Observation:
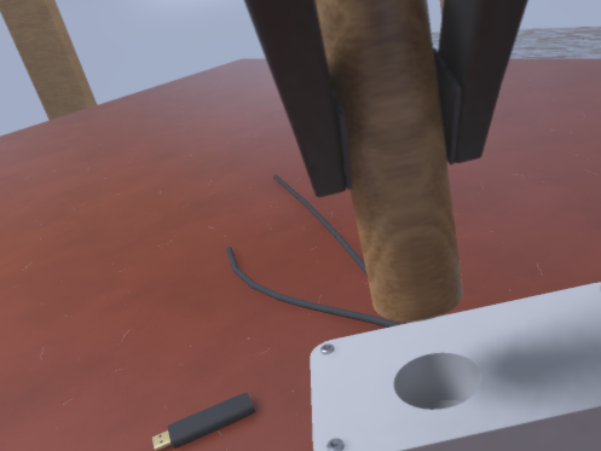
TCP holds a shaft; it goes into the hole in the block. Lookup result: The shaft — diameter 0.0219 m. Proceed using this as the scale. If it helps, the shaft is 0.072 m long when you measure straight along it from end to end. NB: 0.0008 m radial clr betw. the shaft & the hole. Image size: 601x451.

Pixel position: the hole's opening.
(437, 379)
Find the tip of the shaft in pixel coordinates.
(417, 296)
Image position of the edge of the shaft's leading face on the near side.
(421, 320)
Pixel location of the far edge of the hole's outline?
(432, 353)
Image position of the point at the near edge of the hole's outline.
(442, 408)
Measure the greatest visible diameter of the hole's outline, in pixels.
89 px
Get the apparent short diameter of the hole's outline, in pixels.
56 px
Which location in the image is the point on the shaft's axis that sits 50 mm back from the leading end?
(383, 87)
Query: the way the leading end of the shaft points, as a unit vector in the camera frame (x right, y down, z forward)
[0.18, 0.89, 0.42]
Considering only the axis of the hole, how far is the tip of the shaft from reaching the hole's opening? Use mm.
27.3 mm
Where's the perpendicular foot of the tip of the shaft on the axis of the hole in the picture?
(423, 290)
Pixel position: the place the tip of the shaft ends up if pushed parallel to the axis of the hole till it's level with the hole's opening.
(432, 386)
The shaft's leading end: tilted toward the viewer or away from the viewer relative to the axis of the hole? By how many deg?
0 degrees
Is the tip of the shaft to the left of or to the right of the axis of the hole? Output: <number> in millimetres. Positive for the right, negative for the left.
-1.6
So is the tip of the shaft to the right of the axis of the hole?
no
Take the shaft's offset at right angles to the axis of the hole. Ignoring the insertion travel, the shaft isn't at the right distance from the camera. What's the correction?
Move it farther from the camera.
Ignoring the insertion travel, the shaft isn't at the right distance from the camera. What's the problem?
It's too close to the camera.
